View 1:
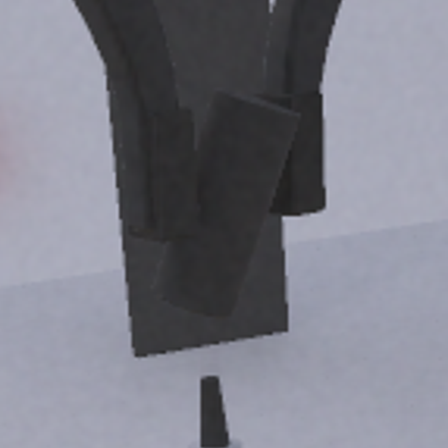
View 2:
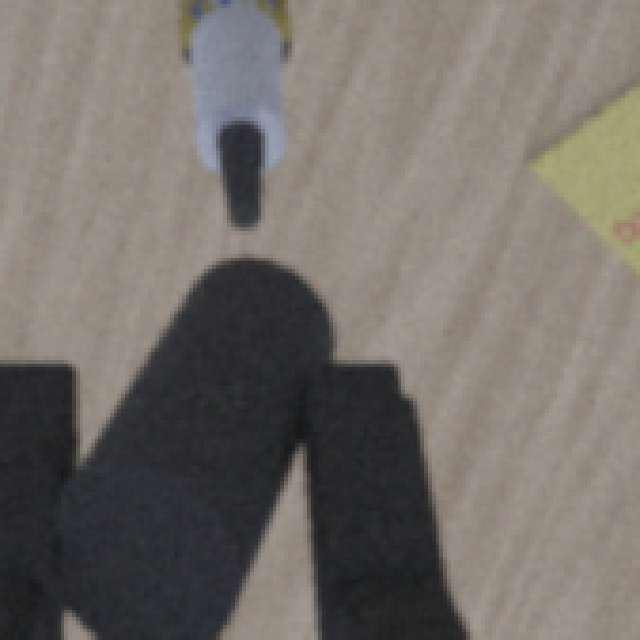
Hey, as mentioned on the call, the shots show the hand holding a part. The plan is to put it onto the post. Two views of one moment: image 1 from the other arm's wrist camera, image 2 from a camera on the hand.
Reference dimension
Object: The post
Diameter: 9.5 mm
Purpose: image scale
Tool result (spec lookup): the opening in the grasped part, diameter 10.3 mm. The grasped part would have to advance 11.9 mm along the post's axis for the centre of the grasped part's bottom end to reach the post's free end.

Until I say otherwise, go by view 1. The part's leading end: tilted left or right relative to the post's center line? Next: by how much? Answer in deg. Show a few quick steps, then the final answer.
Leading end at (192, 301)
30 mm back along its center line: (255, 106)
If it were straight, that would be at (176, 97)
The difference has a component of 78.8 px right
At about 7.0 px/mm, that's 78.8 / 7.0 = 11.3 mm
Its tail end leans asin(11.3 / 30) = 22° that way, so its leading end points left
=> Left, 22°
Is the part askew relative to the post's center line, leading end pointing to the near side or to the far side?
Far side
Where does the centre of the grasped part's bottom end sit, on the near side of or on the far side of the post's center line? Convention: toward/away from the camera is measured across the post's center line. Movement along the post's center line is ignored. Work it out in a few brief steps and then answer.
View 1: leading end at (192, 301), post at (209, 378)
View 2: leading end at (258, 332), post at (244, 217)
Let g be the gap along the axis, d the offset away from view 1's camera, and s the offset to the right in view 1
s ≈ -1.7 mm
In view 1 it looks 11.8 mm out along the axis: 0.96 g + 0.27 d = 11.8
In view 2 it looks 0.7 mm across the axis (right is positive): -0.61 d - 0.79 s = 0.7
Solving: g = 12.0 mm, d = 1.1 mm
=> Far side
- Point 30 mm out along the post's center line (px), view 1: (194, 181)
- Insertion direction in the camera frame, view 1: [0.09, 0.95, 0.29]
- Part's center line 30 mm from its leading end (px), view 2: (144, 555)
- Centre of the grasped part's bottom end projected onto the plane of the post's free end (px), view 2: (253, 234)
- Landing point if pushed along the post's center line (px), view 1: (198, 377)
